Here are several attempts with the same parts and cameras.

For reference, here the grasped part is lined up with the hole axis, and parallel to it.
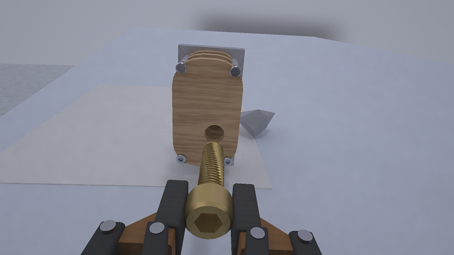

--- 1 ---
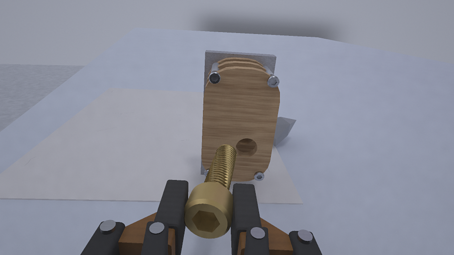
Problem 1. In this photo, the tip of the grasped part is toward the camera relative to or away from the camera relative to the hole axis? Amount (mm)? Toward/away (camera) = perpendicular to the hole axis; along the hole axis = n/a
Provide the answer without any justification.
Toward, 2 mm
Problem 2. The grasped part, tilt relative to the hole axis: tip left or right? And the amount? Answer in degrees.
Right, 9 degrees
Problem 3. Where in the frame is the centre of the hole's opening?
(246, 147)
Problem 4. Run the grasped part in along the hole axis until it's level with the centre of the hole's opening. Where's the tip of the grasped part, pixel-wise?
(226, 146)
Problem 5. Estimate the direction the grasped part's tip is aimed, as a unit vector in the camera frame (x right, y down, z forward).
[0.16, -0.37, 0.92]
